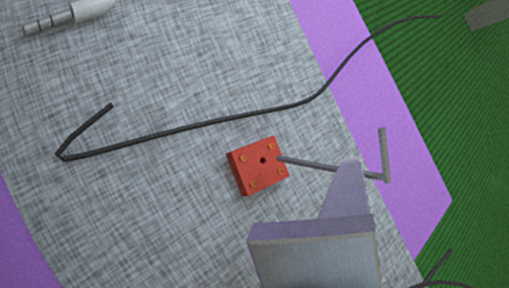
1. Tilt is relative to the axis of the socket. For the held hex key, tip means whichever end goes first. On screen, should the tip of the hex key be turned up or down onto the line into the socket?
down
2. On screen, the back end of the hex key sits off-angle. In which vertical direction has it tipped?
Down
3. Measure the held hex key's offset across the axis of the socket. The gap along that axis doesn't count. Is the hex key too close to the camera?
No.
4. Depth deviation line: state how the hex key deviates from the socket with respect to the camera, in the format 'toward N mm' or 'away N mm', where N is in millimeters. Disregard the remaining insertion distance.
away 2 mm
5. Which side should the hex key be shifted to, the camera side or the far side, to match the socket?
The camera side, 2 mm.
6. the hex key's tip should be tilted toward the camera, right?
no
